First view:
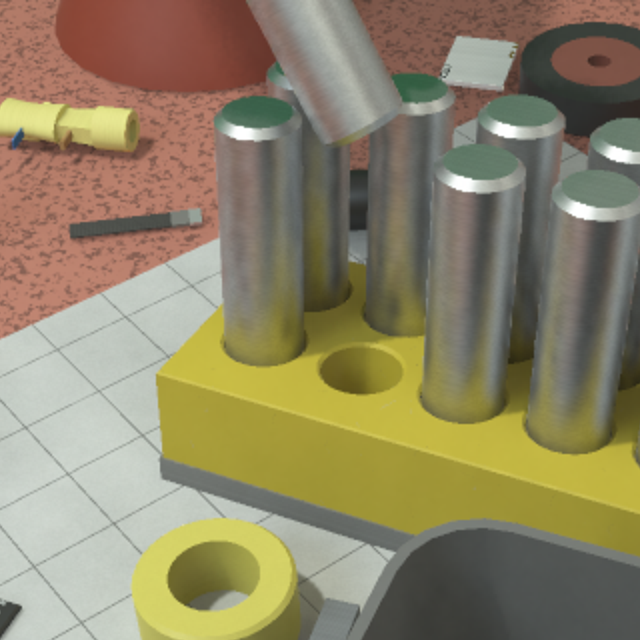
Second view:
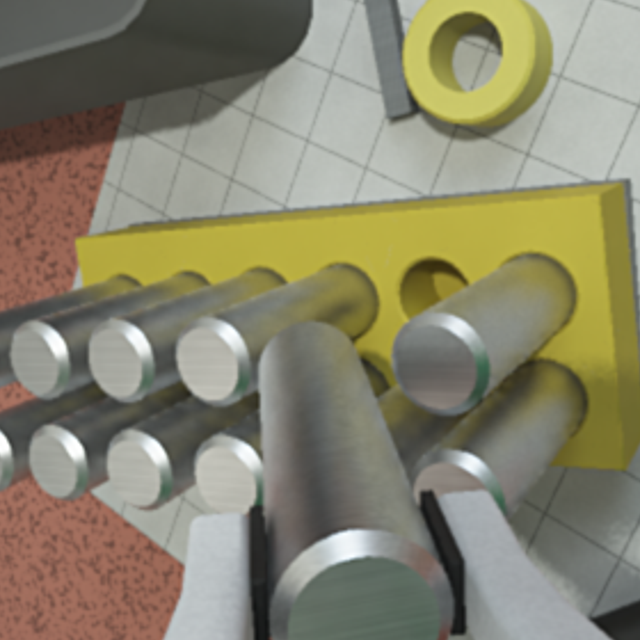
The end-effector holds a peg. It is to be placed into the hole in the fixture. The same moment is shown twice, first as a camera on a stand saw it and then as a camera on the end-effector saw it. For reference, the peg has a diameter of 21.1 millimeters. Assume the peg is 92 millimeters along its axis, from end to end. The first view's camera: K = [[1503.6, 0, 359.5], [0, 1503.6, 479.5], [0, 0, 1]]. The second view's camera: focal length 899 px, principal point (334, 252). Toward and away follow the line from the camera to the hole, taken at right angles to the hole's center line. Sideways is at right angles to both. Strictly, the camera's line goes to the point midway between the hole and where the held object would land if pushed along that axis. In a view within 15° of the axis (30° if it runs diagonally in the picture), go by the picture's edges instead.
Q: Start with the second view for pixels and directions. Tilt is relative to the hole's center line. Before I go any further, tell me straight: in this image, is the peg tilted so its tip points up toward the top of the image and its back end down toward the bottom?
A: Yes
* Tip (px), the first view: (366, 130)
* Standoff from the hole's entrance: 67.5 mm
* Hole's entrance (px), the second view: (433, 298)
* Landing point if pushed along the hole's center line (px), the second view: (433, 297)
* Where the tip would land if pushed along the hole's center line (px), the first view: (361, 367)
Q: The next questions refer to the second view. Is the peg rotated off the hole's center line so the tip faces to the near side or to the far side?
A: Far side
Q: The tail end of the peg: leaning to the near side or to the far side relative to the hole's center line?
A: Near side
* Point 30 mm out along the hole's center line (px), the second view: (386, 324)
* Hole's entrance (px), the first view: (361, 367)
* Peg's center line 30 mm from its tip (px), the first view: (304, 10)
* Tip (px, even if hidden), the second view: (309, 367)
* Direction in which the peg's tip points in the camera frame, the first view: [0.47, 0.83, 0.31]
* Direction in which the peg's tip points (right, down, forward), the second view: [-0.09, -0.19, 0.98]
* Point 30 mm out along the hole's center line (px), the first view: (363, 268)
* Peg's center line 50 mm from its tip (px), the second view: (330, 467)
